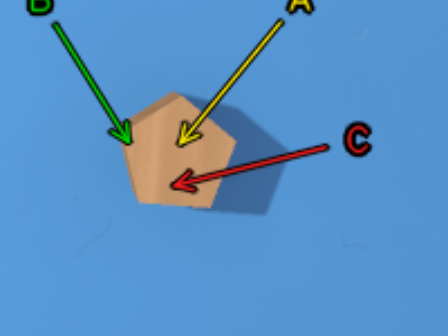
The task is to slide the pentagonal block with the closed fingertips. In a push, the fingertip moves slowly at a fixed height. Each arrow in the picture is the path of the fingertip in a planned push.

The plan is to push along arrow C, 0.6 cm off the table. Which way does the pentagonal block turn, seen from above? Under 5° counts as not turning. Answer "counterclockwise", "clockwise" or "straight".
clockwise

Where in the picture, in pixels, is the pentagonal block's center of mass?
[173, 151]

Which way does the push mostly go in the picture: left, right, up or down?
left

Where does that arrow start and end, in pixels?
From [326, 147] to [174, 185]
